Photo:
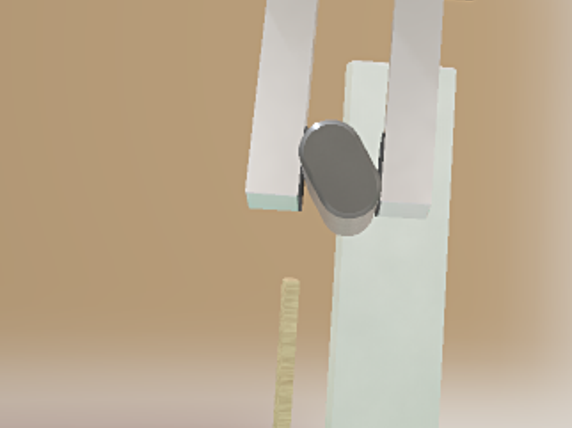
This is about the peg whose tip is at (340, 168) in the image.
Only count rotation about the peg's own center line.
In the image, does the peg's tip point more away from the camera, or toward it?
toward
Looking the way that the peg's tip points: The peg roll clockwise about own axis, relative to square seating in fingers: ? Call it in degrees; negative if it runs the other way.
+32.0
